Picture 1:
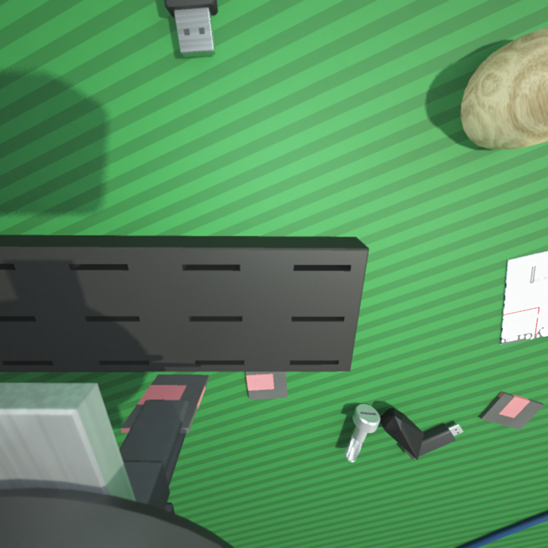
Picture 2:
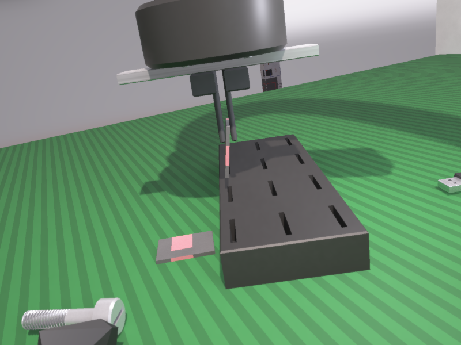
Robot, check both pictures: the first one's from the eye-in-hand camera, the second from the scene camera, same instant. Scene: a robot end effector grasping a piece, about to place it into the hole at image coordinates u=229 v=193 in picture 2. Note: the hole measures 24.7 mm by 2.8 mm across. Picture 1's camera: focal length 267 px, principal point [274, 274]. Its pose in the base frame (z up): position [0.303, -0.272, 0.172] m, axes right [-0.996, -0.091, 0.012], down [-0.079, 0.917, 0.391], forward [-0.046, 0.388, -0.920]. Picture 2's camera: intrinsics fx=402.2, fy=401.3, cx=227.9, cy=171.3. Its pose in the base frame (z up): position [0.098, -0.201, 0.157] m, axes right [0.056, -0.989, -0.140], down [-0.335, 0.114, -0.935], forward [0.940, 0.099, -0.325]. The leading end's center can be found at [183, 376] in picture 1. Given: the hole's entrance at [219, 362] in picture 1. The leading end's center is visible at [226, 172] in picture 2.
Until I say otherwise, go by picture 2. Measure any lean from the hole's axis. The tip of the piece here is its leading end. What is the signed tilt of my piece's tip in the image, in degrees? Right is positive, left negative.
-9°
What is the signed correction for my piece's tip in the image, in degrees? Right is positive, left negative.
9°
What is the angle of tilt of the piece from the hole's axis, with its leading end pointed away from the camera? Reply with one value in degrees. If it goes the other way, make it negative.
-1
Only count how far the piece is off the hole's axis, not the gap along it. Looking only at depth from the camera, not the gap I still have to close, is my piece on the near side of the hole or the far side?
It's on the far side.
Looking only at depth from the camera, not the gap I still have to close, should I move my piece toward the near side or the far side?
Toward the near side.
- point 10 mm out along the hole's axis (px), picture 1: [216, 377]
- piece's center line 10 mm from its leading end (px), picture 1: [176, 390]
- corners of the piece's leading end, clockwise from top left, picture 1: [158, 374], [209, 374], [209, 378], [158, 377]
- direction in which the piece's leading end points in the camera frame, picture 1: [0.00, -0.24, 0.97]
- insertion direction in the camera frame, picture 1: [-0.01, -0.39, 0.92]
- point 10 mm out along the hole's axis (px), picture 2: [227, 178]
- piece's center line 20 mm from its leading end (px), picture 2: [227, 141]
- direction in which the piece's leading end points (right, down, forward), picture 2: [-0.02, 0.95, 0.31]
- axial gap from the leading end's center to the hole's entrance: 9 mm
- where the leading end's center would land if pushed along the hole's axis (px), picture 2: [228, 184]
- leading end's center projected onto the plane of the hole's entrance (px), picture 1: [189, 363]
